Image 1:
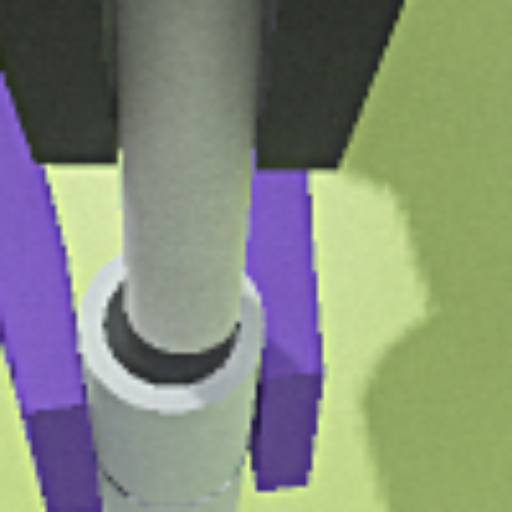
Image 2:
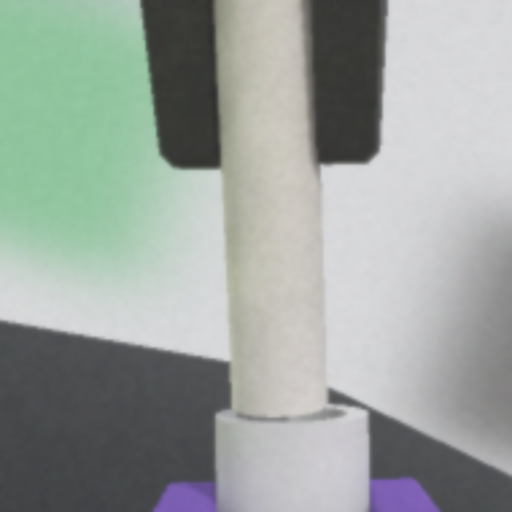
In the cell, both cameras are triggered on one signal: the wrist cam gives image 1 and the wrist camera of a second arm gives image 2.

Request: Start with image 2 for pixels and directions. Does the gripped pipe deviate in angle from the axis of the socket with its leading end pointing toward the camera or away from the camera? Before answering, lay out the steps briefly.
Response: If it were straight, the gripped pipe would be seen about 82° from end-on
It's seen about 76° from end-on
Its back end leans 82 - 76 = 6° toward the camera, so its leading end points away from the camera
Answer: Away

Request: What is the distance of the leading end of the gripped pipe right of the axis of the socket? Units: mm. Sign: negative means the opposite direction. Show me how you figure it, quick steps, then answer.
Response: Leading end at [279, 404], socket at [291, 413]
Gap along the axis ≈ 1.1 mm
Pushed straight in, it lands at [280, 415]
Its miss has a component of 11.5 px left
Scale that way ≈ 10.05 px/mm
Offset = 11.5 / 10.05 = 1.1 mm
Answer: -1.1

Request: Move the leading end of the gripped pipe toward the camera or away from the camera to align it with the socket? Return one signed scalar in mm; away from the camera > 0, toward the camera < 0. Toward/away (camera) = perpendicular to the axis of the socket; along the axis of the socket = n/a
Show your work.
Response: Image 2: leading end at [279, 404], socket at [291, 413]
Image 1: leading end at [183, 303], socket at [171, 323]
Let g be the gap along the axis, d the offset away from image 2's camera, and s the offset to the right in image 2
s ≈ -1.1 mm
In image 2 it looks 0.9 mm out along the axis: 0.99 g + 0.14 d = 0.9
In image 1 it looks 1.7 mm out along the axis: 0.39 g - 0.91 d - 0.13 s = 1.7
Solving: g = 1.1 mm, d = -1.2 mm
Answer: 1.2

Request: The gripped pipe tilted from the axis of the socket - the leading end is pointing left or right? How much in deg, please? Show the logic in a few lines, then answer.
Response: Leading end at [279, 404]
30 mm back along its center line: [268, 93]
If it were straight, that would be at [273, 97]
The difference has a component of 5.0 px left
At about 10.51 px/mm, that's 5.0 / 10.51 = 0.5 mm
Its back end leans asin(0.5 / 30) = 1° that way, so its leading end points right
Answer: 1° right
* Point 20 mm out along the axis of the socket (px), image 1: [172, 211]
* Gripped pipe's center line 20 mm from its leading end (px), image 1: [186, 158]
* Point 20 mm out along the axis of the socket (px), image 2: [287, 212]
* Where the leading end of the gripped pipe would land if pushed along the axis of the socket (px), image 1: [183, 308]
